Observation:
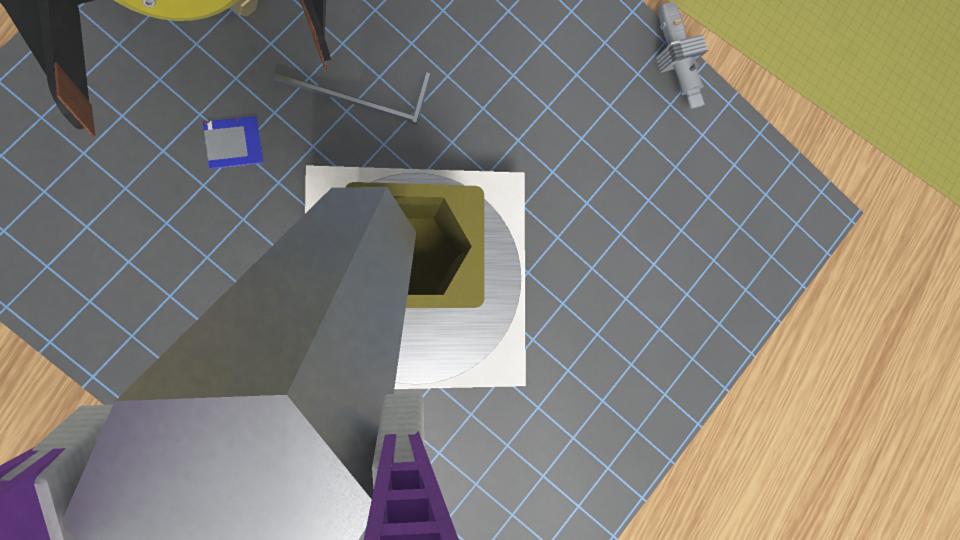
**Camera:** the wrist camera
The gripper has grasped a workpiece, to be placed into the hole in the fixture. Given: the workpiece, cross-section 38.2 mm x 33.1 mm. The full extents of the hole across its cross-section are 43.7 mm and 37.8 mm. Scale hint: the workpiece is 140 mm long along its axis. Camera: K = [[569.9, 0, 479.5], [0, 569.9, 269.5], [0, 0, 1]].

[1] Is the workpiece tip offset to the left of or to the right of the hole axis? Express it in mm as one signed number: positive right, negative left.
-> -19.2
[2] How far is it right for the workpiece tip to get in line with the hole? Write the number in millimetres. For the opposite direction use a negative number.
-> 19.2
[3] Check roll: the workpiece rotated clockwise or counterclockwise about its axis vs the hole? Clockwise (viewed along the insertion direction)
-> counterclockwise
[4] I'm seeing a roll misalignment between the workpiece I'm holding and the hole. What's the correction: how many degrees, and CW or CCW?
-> 2° CW
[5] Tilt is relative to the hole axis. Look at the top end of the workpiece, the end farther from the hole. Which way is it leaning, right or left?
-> Left
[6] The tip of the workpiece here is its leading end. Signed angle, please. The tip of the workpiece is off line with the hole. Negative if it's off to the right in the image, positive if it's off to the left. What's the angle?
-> -4°
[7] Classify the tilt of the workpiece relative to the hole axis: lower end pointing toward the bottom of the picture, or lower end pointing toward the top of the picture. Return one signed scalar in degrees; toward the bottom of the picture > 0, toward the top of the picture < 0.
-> -21
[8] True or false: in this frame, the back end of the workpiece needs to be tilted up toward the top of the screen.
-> True
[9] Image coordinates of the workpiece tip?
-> [362, 233]
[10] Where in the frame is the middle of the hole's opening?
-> [415, 245]
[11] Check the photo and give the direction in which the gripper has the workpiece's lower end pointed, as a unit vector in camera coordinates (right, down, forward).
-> [-0.07, -0.31, 0.95]
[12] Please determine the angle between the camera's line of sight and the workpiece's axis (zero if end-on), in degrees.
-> 16 degrees
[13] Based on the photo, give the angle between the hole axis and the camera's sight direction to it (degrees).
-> 6 degrees
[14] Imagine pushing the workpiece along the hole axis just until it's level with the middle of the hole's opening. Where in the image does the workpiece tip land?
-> [364, 237]
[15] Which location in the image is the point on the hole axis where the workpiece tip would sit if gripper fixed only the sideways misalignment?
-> [416, 242]
